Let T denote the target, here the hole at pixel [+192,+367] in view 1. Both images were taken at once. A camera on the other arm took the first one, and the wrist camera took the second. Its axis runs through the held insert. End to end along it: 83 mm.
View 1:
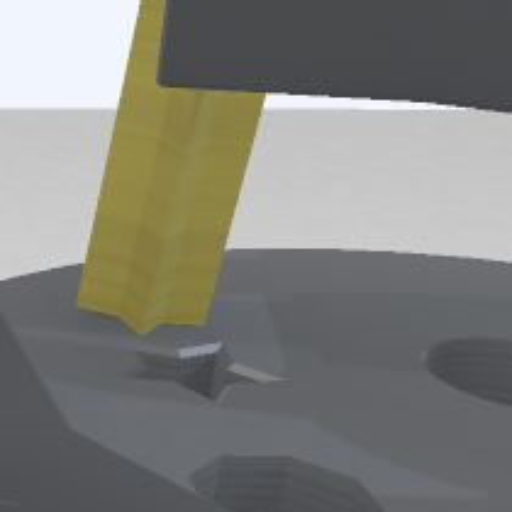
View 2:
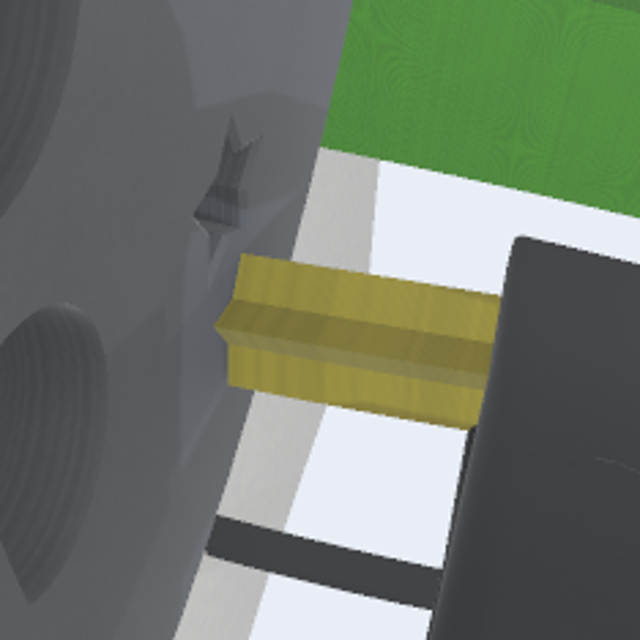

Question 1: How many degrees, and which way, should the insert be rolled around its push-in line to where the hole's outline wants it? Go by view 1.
11° counterclockwise.
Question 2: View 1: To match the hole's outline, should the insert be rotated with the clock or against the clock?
against
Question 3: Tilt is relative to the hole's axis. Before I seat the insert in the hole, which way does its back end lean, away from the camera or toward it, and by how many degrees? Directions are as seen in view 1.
Toward the camera, by 5 degrees.
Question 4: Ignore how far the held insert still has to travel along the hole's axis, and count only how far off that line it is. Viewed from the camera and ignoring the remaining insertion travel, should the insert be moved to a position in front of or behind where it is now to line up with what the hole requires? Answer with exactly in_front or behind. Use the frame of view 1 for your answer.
in_front
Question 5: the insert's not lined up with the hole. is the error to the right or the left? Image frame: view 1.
to the left
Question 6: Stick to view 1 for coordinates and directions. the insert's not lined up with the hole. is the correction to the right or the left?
to the right
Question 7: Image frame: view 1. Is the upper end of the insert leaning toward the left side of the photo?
No
